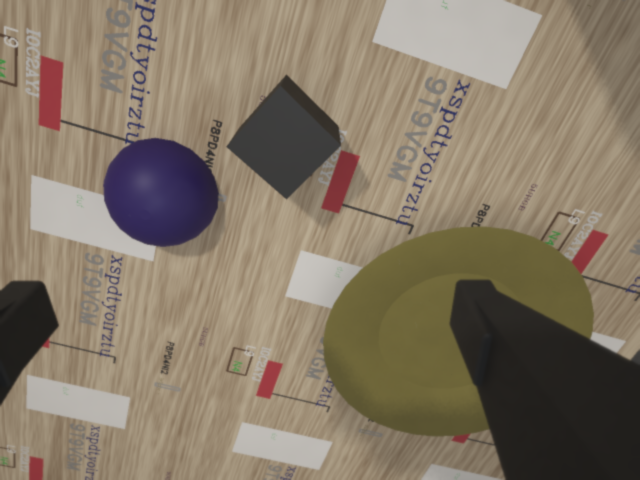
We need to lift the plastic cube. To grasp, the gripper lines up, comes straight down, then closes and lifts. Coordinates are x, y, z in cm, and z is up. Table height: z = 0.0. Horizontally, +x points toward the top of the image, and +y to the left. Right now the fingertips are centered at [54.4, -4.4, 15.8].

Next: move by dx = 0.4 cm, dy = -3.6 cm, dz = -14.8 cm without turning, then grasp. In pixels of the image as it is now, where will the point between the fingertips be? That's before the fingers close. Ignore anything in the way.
[357, 133]

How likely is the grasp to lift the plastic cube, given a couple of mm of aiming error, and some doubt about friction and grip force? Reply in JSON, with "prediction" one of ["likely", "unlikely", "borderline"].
{"prediction": "unlikely"}

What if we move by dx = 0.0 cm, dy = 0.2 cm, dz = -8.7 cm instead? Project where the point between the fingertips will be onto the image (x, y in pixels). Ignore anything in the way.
[276, 180]

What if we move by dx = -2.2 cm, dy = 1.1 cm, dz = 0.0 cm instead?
[217, 370]

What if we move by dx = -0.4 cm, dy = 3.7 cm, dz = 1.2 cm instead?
[79, 348]
